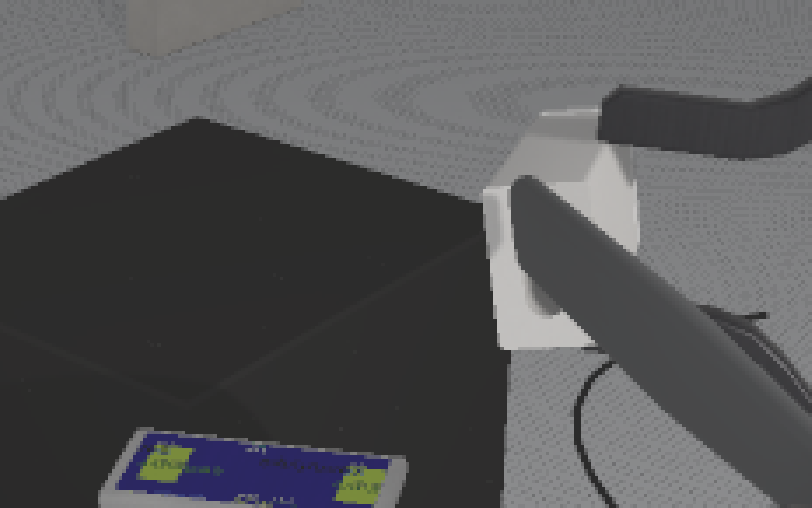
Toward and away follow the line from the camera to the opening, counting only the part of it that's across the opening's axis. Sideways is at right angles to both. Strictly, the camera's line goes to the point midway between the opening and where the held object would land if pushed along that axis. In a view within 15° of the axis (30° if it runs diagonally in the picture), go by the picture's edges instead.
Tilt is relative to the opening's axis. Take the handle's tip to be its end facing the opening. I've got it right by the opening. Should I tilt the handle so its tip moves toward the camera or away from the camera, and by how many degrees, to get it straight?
Tip toward the camera, 15°

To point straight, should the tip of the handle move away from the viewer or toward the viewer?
toward

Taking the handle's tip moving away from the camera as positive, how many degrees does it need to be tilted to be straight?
-15°

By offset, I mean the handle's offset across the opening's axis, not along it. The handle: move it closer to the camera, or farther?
Farther

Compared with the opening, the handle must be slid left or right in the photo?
Right

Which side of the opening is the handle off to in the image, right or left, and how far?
Left, 5.1 mm

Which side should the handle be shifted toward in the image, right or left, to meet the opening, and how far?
Right, 5.1 mm

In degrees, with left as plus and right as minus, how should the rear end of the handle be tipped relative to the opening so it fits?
+20°
